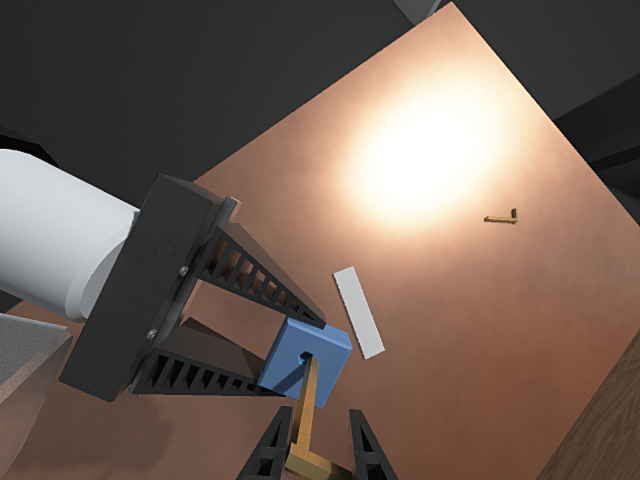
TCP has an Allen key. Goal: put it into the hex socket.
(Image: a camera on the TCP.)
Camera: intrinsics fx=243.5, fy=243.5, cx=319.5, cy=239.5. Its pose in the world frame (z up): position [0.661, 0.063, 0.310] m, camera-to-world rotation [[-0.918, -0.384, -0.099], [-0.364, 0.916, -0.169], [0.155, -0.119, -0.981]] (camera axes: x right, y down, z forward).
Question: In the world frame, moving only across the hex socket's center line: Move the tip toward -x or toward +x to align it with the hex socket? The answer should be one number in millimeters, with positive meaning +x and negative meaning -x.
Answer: 4

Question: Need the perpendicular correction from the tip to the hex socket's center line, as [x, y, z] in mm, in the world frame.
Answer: [3.8, 0.0, 0.0]

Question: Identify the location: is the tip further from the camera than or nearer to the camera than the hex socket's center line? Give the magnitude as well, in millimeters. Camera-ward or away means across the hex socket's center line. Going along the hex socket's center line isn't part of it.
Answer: 2 mm further

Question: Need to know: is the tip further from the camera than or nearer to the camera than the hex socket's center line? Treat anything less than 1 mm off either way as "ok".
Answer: further

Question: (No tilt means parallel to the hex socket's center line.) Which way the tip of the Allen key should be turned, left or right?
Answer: It should be turned to the left.

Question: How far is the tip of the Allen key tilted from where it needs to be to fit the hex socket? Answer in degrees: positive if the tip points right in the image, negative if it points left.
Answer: +7°

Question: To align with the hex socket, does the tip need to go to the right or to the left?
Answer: left

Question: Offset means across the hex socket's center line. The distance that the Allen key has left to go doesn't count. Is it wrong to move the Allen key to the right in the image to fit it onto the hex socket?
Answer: Yes

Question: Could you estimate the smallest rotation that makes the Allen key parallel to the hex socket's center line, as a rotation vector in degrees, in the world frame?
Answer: [1, -7, 2]

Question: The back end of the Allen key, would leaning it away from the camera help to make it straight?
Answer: Yes
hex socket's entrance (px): [305, 358]
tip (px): [313, 361]
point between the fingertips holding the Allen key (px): [320, 420]
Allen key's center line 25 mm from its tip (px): [307, 398]
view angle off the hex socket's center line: 32°
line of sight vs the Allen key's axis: 31°
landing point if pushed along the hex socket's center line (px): [313, 361]
